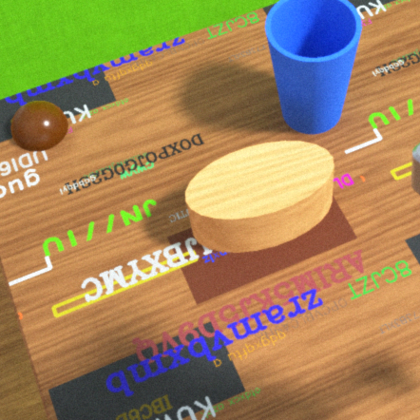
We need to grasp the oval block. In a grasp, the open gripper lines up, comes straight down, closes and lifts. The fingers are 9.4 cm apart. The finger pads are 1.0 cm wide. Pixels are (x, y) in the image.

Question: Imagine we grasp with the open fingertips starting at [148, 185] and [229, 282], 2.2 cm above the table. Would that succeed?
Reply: No.
